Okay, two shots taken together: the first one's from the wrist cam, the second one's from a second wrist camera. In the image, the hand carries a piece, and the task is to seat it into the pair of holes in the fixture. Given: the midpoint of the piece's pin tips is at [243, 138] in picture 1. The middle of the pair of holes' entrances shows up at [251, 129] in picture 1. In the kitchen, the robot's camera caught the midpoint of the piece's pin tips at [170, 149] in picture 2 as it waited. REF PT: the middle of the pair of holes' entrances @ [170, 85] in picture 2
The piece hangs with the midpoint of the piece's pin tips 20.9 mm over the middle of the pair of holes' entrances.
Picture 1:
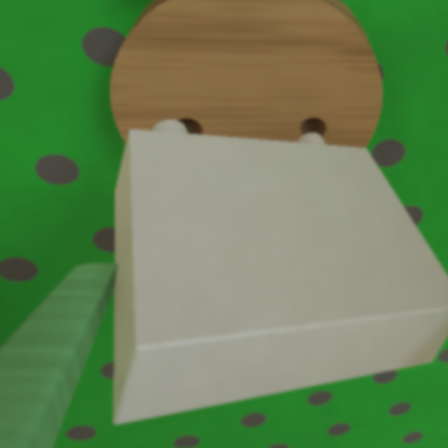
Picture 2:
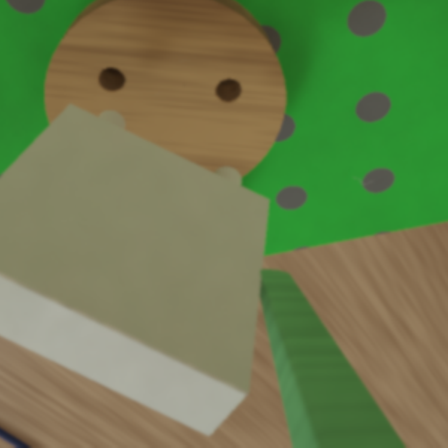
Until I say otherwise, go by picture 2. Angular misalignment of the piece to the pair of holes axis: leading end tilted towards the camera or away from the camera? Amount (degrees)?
1° away

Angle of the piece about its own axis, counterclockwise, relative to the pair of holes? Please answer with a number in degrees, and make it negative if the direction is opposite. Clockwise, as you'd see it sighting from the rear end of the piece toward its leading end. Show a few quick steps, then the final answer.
Across its leading end, its midline runs from [100, 115] to [239, 182]
Matched to the pair of holes, that would run from [97, 133] to [246, 166]
So it's rolled about 16° clockwise
Answer: -16

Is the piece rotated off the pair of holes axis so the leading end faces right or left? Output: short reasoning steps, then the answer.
Leading end at [170, 149]
50 mm back along its center line: [113, 272]
If it were straight, that would be at [165, 282]
The difference has a component of 52.4 px left
At about 4.54 px/mm, that's 52.4 / 4.54 = 11.5 mm
Its rear end leans asin(11.5 / 50) = 13° that way, so its leading end points right
Answer: Right

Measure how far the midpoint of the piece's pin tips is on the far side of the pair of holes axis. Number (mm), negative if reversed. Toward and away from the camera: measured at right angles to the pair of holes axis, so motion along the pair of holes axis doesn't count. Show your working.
Picture 2: leading end at [170, 149], pair of holes at [170, 85]
Picture 1: leading end at [243, 138], pair of holes at [251, 129]
Let g be the gap along the axis, d the offset away from picture 2's camera, and s the offset to the right in picture 2
s ≈ 0.7 mm
In picture 2 it looks 20.1 mm out along the axis: 0.47 g + 0.88 d = 20.1
In picture 1 it looks 2.6 mm out along the axis: 0.57 g - 0.81 d + 0.1 s = 2.6
Solving: g = 21.0 mm, d = 11.6 mm
Answer: 11.6

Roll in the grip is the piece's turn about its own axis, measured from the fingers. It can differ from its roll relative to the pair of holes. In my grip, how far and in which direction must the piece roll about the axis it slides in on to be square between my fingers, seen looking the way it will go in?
14° counterclockwise

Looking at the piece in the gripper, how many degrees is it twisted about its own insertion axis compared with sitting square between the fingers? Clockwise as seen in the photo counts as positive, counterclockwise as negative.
14°
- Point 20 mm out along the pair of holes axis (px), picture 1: [249, 168]
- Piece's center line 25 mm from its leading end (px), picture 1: [263, 197]
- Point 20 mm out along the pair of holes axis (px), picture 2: [169, 116]
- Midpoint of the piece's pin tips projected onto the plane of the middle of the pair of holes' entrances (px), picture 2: [171, 114]
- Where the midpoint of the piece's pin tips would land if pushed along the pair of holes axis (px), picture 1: [247, 99]
